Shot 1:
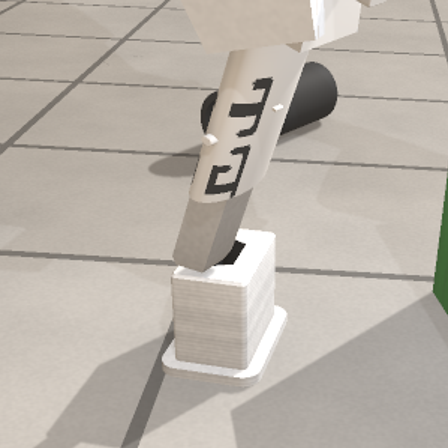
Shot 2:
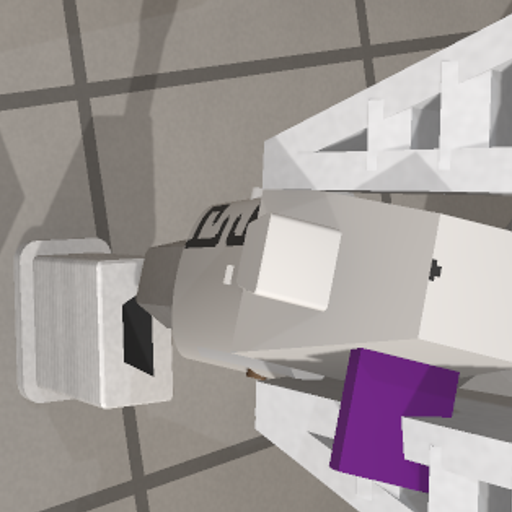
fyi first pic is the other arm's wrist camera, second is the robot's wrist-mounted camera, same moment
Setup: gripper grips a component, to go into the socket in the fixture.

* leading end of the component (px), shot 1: (203, 259)
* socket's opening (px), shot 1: (225, 252)
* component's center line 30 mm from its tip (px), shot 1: (270, 55)
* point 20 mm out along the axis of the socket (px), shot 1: (222, 114)
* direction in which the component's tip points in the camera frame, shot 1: [-0.33, 0.71, 0.62]
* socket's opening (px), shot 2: (137, 332)
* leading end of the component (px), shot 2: (153, 279)
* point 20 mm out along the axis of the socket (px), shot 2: (272, 357)
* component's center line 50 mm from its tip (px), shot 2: (465, 288)
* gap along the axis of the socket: 1.7 mm
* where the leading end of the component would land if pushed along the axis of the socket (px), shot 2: (144, 278)
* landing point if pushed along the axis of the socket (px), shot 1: (204, 270)

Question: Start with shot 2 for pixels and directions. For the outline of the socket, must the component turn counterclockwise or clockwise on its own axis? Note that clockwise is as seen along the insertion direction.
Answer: counterclockwise

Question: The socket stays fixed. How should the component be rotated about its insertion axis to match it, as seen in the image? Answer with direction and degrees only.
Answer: counterclockwise 16 degrees

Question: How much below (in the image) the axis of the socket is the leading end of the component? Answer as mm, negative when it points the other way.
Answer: -6.6

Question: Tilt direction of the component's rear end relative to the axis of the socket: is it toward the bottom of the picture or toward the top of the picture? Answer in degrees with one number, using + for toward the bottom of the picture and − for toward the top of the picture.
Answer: -1

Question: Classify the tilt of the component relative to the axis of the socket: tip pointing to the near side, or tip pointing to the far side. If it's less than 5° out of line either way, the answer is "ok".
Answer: far side

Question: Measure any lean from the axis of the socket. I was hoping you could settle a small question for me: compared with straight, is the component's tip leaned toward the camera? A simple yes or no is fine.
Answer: No

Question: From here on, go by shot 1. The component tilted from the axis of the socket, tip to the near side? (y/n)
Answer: no

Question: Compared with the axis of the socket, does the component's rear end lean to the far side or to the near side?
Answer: near side

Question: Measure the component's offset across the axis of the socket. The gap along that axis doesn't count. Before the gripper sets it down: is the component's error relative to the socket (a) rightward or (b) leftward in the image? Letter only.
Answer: b
